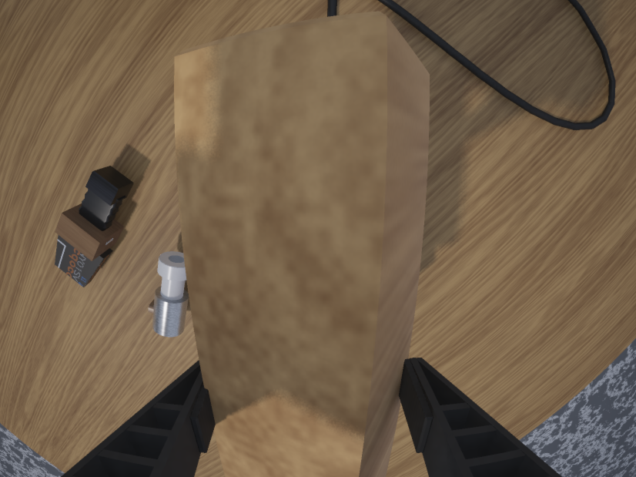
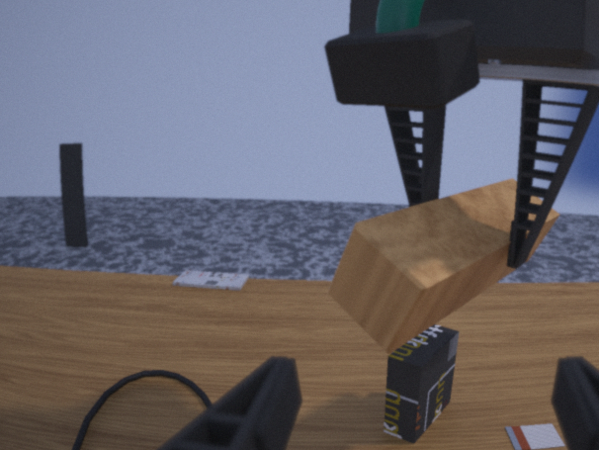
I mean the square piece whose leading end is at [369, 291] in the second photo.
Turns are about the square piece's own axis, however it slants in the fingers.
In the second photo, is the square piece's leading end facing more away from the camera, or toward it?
toward
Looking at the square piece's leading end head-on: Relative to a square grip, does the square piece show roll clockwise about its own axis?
yes
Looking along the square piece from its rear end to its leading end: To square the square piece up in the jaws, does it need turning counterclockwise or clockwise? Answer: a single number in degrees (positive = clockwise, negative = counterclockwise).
26
